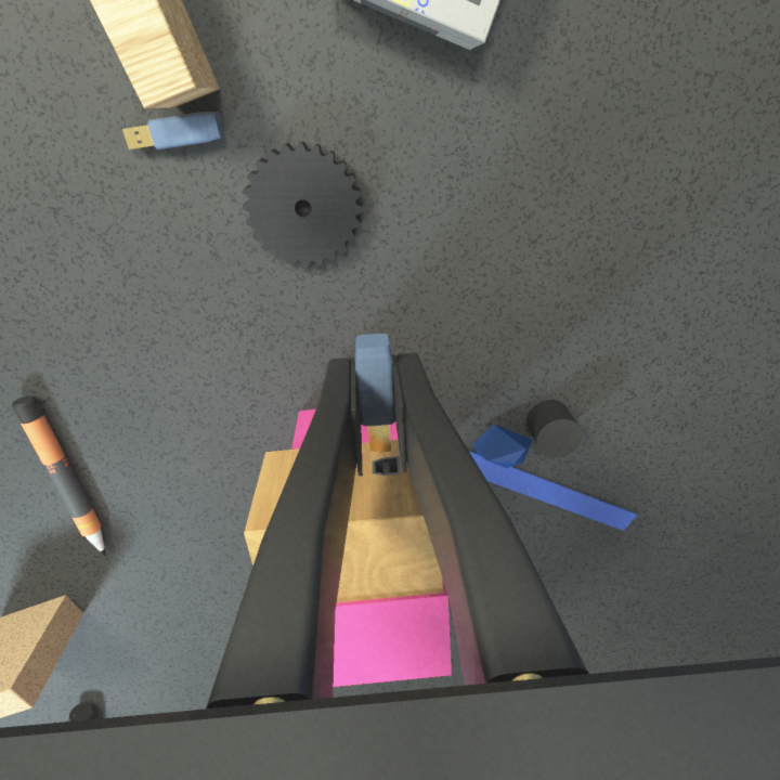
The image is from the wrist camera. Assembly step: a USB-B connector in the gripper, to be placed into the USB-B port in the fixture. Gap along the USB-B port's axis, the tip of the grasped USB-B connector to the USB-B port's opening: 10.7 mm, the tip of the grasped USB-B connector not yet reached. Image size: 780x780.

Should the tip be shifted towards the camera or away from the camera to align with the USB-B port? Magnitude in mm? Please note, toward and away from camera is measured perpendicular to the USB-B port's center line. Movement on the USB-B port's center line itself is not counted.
2.4 mm away
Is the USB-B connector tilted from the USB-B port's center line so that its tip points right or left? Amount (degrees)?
1° left
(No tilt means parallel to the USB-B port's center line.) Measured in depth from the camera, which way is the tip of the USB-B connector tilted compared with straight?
Away from the camera
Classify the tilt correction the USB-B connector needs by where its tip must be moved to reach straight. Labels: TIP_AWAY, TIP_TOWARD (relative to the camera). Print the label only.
TIP_TOWARD
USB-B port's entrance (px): (386, 466)
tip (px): (380, 445)
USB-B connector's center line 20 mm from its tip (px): (376, 396)
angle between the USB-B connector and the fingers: 90°
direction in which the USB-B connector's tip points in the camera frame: [0.05, 0.87, 0.50]
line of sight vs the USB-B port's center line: 54°
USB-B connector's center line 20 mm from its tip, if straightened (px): (374, 395)
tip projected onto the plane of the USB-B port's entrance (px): (382, 470)
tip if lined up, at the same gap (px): (383, 441)
